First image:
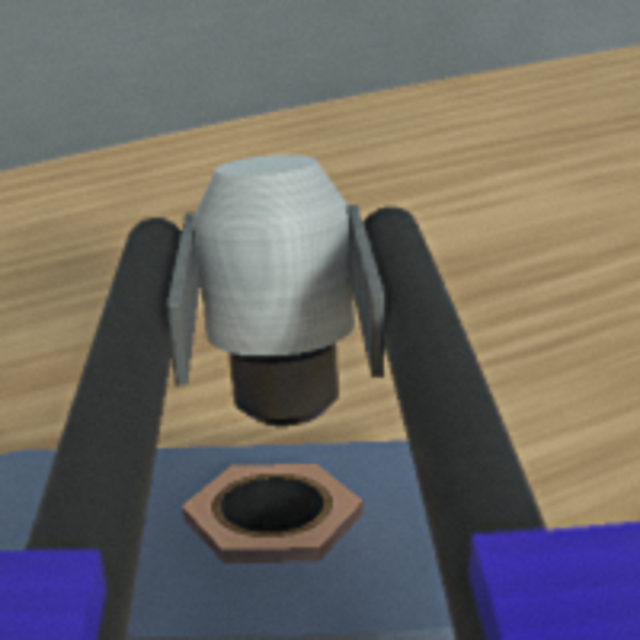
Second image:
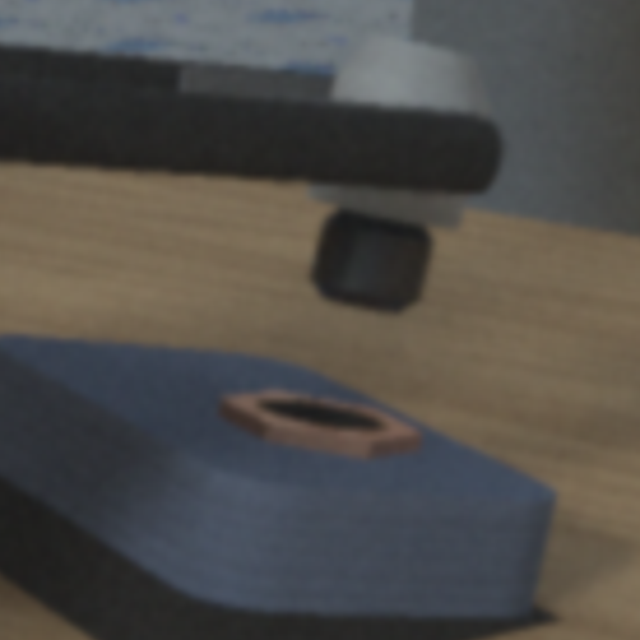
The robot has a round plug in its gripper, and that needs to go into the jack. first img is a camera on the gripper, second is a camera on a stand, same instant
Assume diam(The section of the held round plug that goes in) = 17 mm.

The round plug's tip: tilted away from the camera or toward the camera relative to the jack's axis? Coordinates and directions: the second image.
Toward
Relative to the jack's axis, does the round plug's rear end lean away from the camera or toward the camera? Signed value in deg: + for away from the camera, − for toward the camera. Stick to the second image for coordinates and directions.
3.5
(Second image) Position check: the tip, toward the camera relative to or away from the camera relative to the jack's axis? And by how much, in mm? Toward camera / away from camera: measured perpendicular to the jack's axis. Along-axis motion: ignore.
2.5 mm toward
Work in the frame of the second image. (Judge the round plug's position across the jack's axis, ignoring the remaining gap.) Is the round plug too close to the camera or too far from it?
Too close
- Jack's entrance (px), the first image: (272, 503)
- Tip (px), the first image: (287, 410)
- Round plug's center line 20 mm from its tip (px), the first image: (277, 291)
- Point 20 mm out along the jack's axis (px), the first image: (267, 397)
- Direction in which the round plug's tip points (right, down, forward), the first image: [0.10, 0.95, 0.30]
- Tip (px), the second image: (360, 305)
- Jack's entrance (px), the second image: (322, 415)
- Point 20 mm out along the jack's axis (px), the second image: (352, 283)
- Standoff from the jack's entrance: 17.3 mm
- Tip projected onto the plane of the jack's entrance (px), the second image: (334, 420)
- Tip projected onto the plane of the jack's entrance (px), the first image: (291, 502)
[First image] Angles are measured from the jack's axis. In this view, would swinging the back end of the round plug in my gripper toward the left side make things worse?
Yes
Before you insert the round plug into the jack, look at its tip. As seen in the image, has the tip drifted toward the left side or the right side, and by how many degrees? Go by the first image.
The right side, 2.4 degrees
